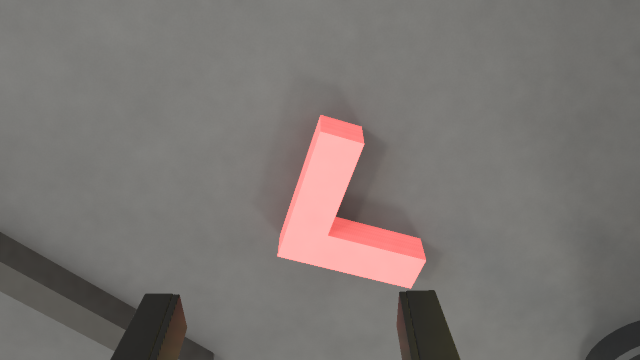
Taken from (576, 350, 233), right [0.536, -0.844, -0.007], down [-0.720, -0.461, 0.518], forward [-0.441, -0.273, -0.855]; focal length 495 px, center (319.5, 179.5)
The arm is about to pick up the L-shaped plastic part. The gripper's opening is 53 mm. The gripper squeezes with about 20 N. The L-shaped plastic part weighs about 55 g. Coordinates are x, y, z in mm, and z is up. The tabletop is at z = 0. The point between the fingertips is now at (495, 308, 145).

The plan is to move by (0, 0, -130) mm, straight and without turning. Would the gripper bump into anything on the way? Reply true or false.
false

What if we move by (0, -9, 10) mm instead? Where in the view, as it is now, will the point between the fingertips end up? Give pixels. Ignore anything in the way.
(321, 354)
